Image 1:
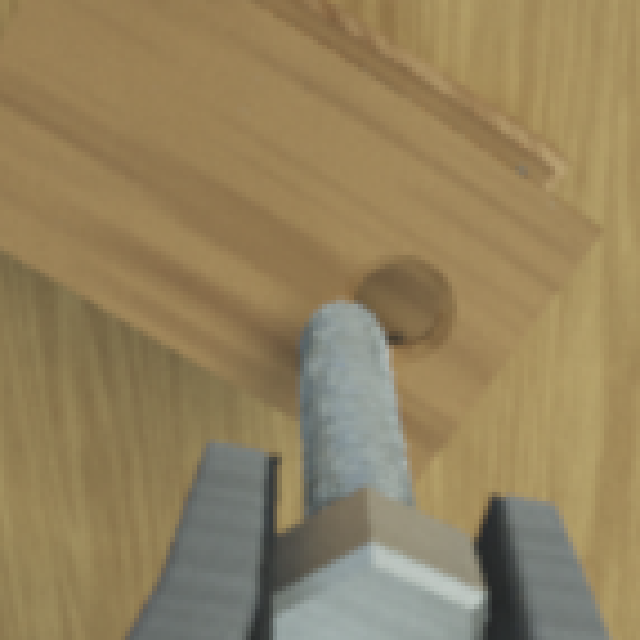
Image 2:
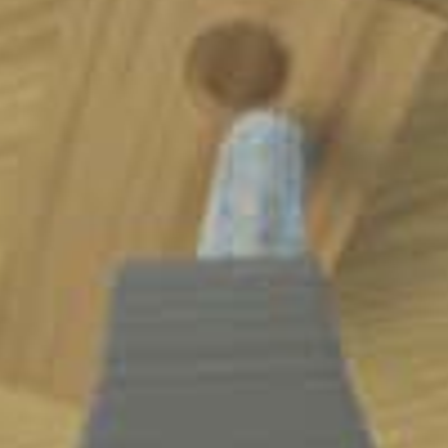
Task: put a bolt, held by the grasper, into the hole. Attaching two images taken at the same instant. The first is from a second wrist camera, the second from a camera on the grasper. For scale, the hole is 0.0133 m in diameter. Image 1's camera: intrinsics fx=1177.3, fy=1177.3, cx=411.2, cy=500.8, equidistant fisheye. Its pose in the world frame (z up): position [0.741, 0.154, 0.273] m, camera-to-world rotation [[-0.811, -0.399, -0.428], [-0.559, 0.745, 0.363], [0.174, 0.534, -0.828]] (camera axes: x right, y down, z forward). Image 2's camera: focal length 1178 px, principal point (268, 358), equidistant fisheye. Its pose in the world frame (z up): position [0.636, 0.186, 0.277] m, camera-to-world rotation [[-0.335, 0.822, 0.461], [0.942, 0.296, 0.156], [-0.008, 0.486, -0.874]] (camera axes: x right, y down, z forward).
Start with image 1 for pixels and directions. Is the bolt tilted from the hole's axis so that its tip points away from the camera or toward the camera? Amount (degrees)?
toward, 1°

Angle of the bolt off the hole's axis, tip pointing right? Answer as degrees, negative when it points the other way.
-3

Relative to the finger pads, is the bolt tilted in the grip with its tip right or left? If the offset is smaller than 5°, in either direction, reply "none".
none

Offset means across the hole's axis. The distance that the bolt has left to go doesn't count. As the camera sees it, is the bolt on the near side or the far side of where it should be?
the far side
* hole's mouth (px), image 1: (397, 310)
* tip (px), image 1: (341, 340)
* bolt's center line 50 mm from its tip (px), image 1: (358, 509)
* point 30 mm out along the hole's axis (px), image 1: (403, 385)
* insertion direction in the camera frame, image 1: [-0.03, -0.46, 0.89]
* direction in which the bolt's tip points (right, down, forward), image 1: [-0.09, -0.47, 0.88]
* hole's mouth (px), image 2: (243, 75)
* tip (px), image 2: (265, 148)
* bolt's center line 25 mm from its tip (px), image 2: (251, 236)
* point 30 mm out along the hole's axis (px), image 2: (222, 178)
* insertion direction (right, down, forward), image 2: [0.06, -0.62, 0.78]
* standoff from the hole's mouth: 8.4 mm
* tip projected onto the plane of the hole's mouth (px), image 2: (269, 121)
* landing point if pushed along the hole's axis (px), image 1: (343, 321)
